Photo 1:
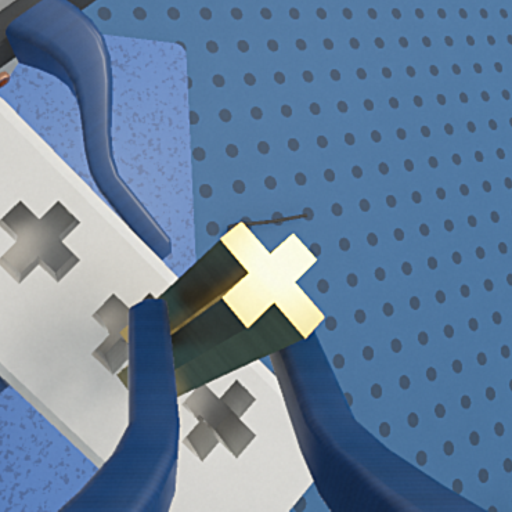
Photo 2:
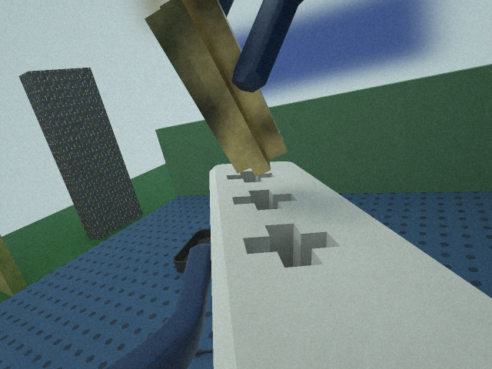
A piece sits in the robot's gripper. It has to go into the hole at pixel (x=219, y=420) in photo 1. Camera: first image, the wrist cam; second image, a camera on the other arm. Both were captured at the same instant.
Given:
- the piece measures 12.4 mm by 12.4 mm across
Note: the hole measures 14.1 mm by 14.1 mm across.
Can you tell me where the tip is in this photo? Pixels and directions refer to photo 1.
(152, 358)
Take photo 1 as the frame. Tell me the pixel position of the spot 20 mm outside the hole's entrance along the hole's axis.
(269, 481)
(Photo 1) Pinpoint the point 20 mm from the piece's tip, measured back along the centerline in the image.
(209, 320)
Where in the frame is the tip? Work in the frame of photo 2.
(261, 159)
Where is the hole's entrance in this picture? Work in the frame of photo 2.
(250, 176)
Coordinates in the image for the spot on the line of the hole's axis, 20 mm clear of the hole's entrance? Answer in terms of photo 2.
(249, 107)
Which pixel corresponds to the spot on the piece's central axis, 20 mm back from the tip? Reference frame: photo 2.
(218, 78)
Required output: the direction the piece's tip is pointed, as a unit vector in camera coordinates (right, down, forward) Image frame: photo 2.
[0.45, 0.75, 0.49]
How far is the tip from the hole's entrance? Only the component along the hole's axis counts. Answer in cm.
0.87 cm
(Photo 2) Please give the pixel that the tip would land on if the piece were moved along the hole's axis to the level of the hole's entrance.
(262, 195)
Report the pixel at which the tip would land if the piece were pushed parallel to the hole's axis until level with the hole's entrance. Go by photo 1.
(141, 343)
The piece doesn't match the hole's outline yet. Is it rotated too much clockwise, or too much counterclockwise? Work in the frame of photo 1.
It's rotated too much clockwise.
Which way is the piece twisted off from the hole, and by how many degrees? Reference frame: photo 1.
Clockwise, 11°
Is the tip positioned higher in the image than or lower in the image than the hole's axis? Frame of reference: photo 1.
Higher
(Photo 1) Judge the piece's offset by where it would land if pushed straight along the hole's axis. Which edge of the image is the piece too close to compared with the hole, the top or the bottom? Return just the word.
top
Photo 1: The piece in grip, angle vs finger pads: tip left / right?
Left
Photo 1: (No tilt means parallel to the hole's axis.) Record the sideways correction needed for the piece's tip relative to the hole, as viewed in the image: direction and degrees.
Right, 9°
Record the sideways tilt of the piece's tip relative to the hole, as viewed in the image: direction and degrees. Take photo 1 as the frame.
Left, 9°
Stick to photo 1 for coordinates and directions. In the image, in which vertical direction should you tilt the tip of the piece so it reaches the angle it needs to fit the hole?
Up
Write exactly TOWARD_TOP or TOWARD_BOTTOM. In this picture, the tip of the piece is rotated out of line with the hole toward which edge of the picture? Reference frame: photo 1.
TOWARD_BOTTOM
